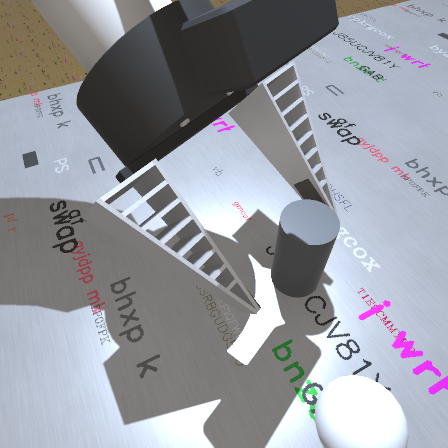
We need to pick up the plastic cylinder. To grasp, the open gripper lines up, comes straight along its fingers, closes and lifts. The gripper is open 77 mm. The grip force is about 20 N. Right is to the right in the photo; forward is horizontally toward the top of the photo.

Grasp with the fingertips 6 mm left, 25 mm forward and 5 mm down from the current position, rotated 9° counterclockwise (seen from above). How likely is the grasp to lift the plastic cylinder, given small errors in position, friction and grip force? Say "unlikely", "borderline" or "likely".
unlikely
